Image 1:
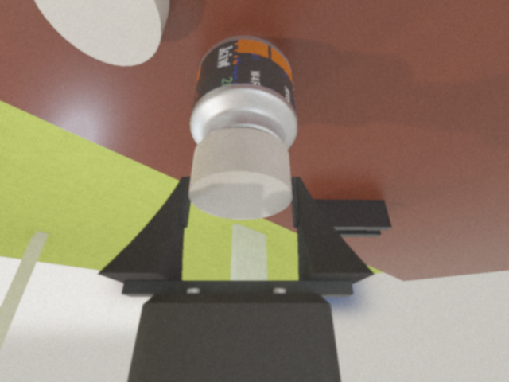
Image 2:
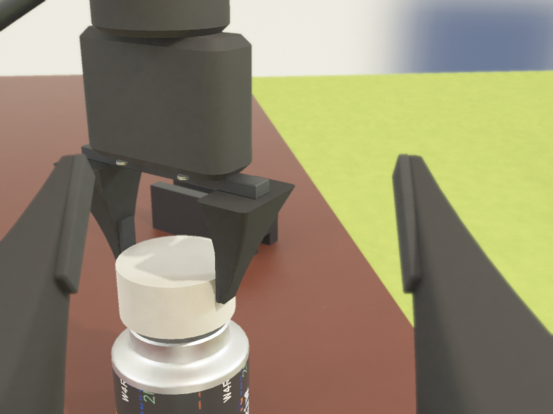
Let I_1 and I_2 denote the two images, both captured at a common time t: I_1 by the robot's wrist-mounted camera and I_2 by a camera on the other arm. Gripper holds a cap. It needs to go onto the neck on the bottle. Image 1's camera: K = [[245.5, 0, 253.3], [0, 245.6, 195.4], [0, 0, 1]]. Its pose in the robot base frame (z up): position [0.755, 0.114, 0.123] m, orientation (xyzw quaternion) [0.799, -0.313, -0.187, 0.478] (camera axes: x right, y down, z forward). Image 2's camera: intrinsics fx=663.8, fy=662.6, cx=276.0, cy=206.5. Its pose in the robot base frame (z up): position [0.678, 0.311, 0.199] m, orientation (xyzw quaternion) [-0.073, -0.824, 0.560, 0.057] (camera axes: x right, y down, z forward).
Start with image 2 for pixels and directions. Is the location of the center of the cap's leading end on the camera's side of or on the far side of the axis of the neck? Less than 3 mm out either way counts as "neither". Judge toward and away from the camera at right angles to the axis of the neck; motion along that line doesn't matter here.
neither
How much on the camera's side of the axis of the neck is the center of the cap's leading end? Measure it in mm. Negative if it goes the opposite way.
1.8
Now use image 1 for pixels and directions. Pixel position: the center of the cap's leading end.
(242, 160)
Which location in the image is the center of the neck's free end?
(243, 154)
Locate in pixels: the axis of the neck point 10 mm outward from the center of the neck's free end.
(243, 168)
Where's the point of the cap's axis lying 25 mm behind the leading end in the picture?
(240, 198)
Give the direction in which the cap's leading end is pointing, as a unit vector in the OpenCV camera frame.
[0.00, -0.88, 0.47]
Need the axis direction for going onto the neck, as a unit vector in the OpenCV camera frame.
[0.00, -0.88, 0.47]
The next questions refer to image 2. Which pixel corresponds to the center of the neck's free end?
(179, 316)
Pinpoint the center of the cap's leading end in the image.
(178, 308)
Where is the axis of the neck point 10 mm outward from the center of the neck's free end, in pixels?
(178, 298)
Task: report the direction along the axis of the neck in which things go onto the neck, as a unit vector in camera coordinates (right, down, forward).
[-0.01, 0.93, 0.37]
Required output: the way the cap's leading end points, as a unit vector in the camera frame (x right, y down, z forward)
[-0.01, 0.93, 0.37]
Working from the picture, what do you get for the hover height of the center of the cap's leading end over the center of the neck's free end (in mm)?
5.8 mm
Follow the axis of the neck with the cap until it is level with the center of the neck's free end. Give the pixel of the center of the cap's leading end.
(178, 318)
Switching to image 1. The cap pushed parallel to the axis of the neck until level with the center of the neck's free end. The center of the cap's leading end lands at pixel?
(242, 152)
